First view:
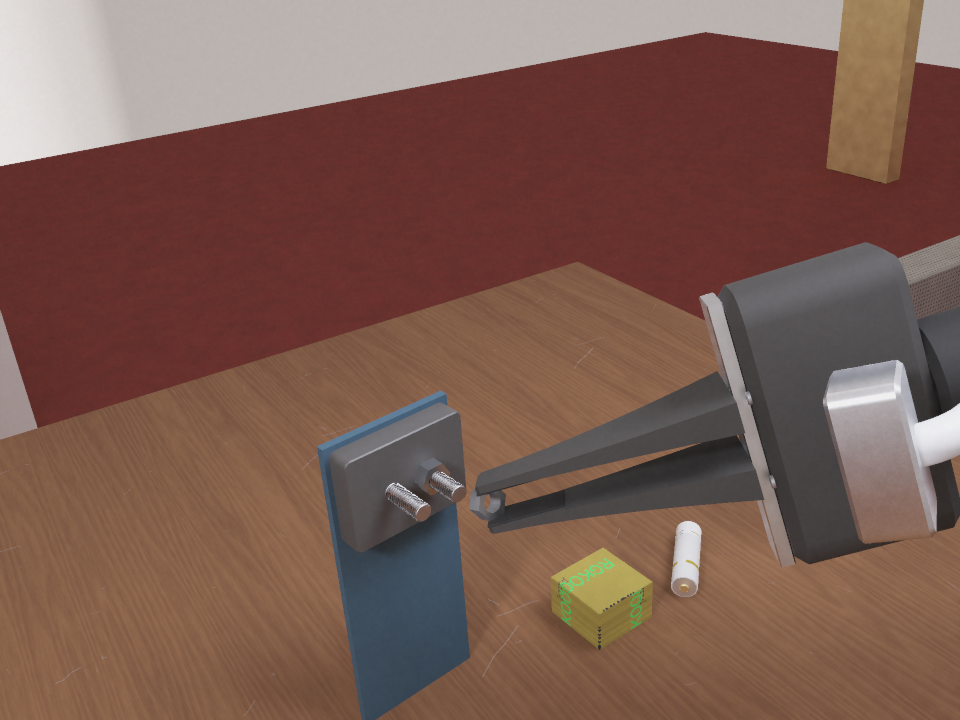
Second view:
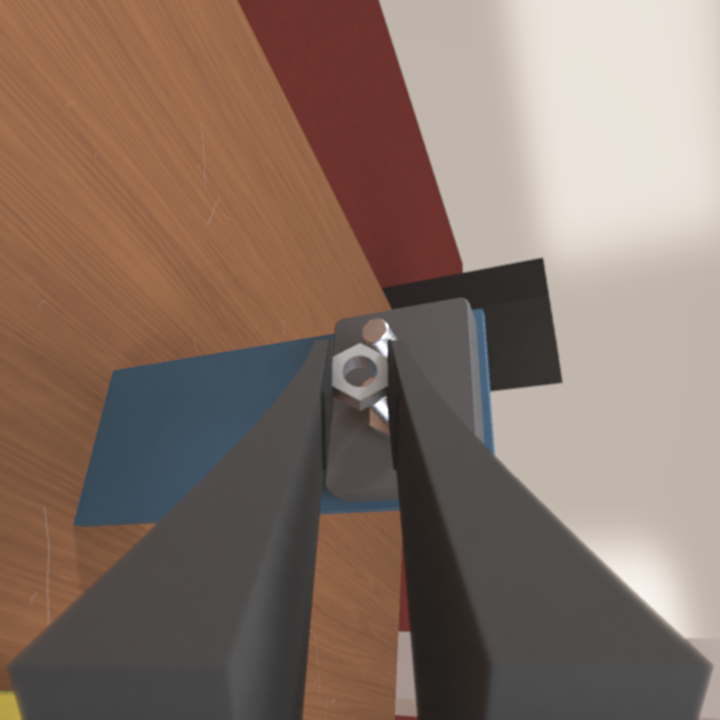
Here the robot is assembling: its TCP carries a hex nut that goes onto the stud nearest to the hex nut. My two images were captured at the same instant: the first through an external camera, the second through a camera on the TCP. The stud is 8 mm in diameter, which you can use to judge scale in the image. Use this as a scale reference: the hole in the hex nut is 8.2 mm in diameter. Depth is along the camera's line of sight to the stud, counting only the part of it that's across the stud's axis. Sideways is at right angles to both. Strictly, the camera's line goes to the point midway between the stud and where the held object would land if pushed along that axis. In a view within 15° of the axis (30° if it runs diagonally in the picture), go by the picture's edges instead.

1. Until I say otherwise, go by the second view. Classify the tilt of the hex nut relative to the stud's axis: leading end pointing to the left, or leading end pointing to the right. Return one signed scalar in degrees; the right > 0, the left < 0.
-16

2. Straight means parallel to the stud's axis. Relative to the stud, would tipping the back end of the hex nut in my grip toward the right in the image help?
No

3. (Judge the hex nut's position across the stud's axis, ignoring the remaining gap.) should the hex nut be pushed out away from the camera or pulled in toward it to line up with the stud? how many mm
pushed out away from the camera, 3 mm

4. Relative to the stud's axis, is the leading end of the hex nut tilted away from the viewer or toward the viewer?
away

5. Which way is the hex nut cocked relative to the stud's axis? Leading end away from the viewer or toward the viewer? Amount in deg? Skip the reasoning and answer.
14 deg away

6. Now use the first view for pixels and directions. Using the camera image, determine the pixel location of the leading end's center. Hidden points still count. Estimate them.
x=482, y=501

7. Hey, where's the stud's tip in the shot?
x=459, y=494

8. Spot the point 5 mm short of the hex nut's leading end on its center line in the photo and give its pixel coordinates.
x=489, y=502

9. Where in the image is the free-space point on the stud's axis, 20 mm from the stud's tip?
x=490, y=515

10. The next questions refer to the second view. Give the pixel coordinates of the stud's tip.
x=373, y=390

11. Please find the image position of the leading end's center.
x=359, y=383

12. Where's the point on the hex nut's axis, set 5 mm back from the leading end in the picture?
x=359, y=374

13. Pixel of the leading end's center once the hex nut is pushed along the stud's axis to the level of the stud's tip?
x=375, y=400

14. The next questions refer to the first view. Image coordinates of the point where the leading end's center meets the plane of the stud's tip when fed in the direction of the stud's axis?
x=464, y=489
